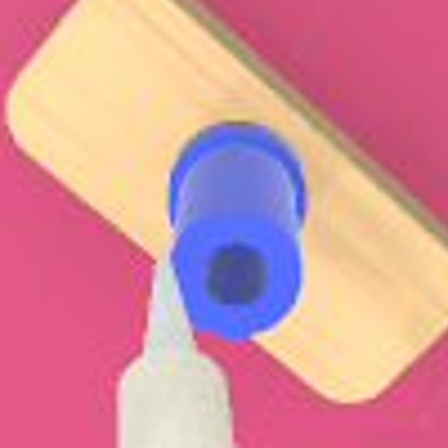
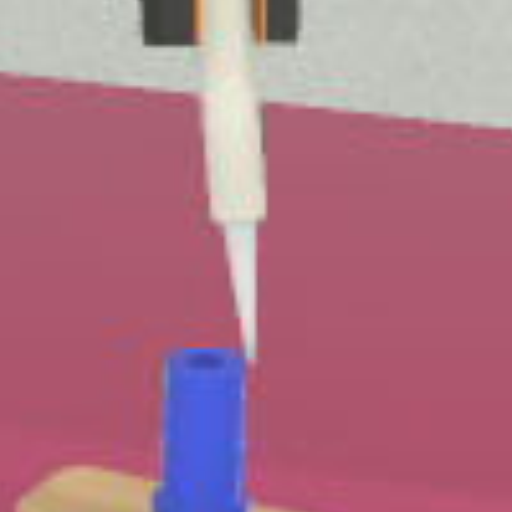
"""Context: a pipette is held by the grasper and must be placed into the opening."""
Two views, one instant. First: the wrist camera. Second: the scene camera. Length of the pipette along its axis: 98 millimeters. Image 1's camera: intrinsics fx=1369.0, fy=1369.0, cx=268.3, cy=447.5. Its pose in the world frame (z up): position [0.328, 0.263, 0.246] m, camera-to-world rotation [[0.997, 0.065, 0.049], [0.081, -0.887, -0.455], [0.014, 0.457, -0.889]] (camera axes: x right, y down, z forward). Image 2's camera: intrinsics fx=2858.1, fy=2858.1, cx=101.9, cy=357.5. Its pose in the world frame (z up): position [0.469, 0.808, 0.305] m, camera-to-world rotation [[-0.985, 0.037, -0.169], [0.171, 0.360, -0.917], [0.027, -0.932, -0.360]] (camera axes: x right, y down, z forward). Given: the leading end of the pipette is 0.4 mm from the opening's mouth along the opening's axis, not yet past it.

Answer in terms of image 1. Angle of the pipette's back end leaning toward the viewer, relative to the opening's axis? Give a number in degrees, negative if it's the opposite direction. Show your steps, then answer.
If it were straight, the pipette would be seen about 19° from end-on
It's seen about 28° from end-on
Its back end leans 28 - 19 = 9° away from the viewer, so its tip points toward the viewer
So: -9
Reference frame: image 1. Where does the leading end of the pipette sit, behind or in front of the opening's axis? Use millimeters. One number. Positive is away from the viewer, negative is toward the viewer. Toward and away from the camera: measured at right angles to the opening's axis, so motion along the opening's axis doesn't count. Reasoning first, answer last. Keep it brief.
Image 1: tip at [163, 253], opening at [235, 274]
Image 2: tip at [251, 361], opening at [205, 361]
Let g be the gap along the axis, d the offset away from image 1's camera, and s the offset to the right in image 1
s ≈ -10.4 mm
In image 1 it looks -2.7 mm out along the axis: 0.34 g + 0.94 d + 0.07 s = -2.7
In image 2 it looks 0.4 mm out along the axis: 0.93 g + 0.35 d - 0.07 s = 0.4
Solving: g = 0.5 mm, d = -2.3 mm
So: -2.3
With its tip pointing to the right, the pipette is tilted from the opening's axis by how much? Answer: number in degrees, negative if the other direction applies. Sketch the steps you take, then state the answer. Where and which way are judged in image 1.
Tip at [163, 253]
30 mm back along its center line: [171, 371]
If it were straight, that would be at [149, 336]
The difference has a component of 24.5 px to the right
At about 8.28 px/mm, that's 24.5 / 8.28 = 3.0 mm
Its back end leans asin(3.0 / 30) = 6° that way, so its tip points to the left
So: -6
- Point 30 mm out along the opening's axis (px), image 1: [233, 359]
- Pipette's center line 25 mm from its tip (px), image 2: [242, 257]
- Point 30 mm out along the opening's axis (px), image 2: [210, 240]
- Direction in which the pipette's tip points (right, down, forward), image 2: [0.09, 0.97, 0.23]
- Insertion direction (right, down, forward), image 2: [-0.03, 0.93, 0.36]
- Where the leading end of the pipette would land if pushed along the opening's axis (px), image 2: [250, 363]
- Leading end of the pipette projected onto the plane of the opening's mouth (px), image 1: [163, 252]
